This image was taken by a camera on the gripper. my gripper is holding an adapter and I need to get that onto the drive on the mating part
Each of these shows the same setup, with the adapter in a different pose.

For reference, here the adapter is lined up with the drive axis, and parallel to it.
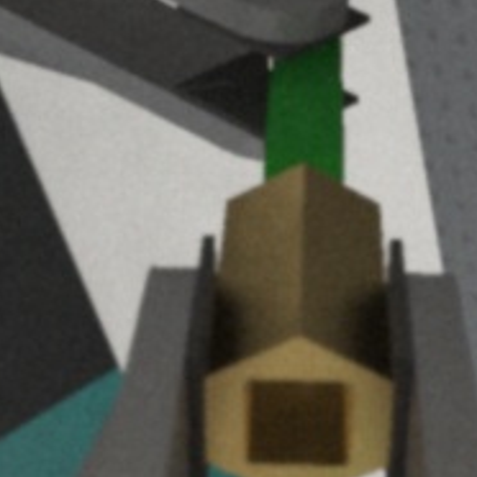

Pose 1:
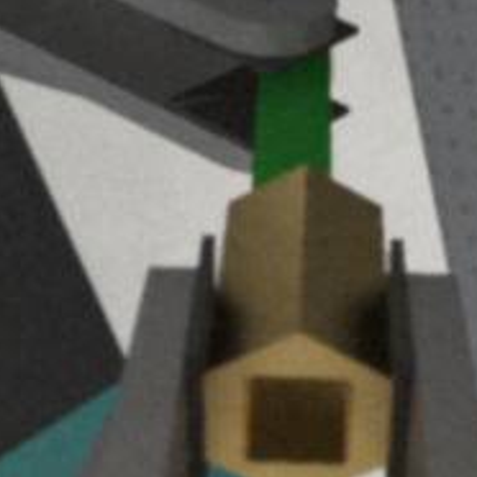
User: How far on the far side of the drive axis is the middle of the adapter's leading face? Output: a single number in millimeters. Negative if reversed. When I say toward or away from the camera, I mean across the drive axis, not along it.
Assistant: -1

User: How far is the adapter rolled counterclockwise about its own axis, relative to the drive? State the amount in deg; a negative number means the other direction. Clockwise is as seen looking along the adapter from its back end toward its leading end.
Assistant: -1.4

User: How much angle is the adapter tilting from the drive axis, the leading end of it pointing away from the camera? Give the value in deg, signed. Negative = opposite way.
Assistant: 1.0
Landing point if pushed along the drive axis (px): [305, 192]

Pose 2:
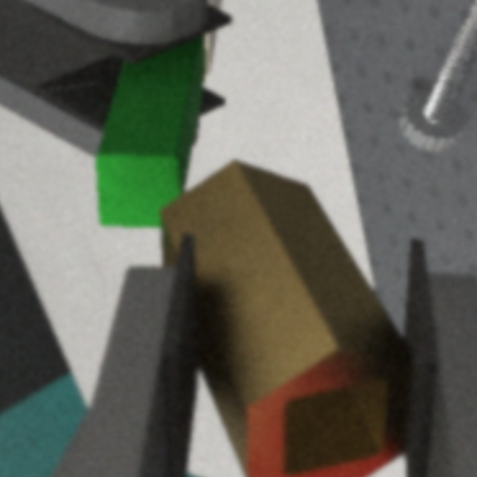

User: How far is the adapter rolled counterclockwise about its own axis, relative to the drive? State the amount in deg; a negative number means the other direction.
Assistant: 1.2

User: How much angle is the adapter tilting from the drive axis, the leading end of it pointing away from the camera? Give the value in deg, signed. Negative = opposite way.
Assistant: -1.2
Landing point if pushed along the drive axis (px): [238, 197]

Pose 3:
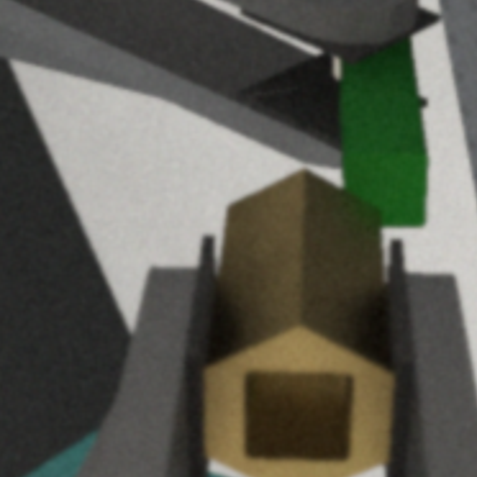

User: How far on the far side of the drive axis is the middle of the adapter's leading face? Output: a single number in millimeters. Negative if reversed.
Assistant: 4

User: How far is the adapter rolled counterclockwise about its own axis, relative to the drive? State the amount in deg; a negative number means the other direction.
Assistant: -1.6

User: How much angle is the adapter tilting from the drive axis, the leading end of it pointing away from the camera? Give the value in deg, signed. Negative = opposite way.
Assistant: 1.7
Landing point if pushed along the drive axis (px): [303, 221]

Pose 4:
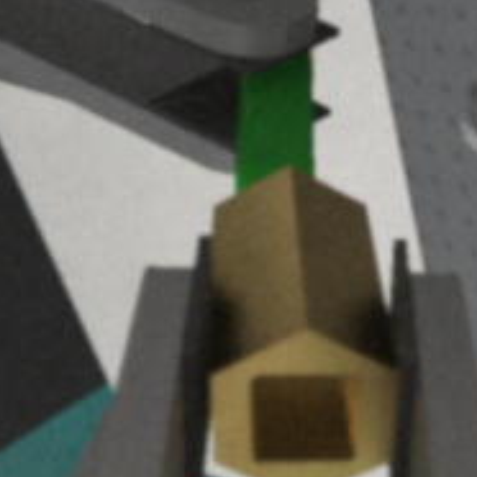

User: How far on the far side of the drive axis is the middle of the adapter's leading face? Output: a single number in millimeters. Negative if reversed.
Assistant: -1

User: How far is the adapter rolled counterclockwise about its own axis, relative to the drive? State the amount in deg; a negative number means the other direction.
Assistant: -0.9

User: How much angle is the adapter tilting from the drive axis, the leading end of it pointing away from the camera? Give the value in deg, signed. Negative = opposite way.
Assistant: 1.4
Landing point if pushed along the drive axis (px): [289, 192]

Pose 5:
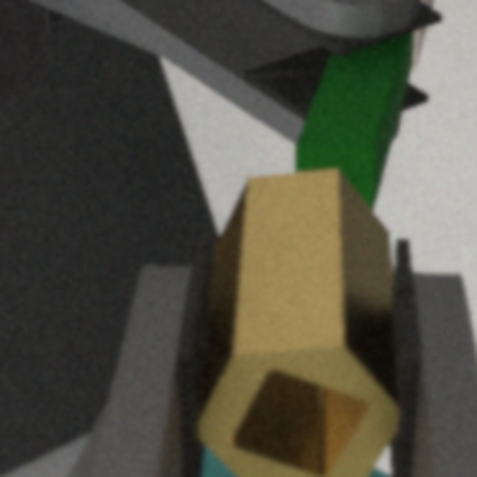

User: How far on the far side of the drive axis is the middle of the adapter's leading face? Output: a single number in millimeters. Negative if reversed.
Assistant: 1

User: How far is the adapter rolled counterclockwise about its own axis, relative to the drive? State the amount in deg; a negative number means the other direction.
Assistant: -22.7

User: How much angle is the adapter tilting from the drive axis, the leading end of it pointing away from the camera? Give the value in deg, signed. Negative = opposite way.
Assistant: 2.6
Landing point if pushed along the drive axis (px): [319, 184]

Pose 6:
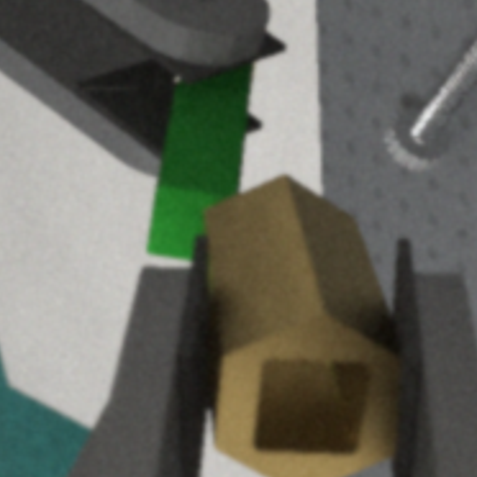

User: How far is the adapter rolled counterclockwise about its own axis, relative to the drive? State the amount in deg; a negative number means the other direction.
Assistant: 3.6

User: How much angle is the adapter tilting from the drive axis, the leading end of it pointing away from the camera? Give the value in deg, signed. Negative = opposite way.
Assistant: 8.8
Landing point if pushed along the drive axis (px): [276, 235]

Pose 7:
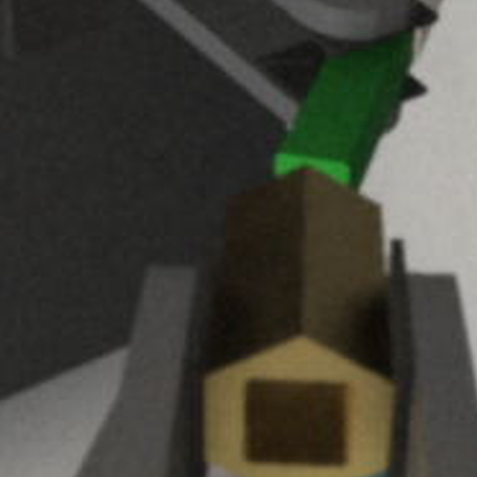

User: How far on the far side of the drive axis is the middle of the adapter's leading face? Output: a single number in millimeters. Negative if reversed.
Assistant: -10

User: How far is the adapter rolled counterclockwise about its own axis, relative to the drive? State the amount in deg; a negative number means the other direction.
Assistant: -1.2

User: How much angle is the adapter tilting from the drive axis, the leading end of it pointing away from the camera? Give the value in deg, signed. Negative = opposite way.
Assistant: 10.4
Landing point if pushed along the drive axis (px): [348, 137]
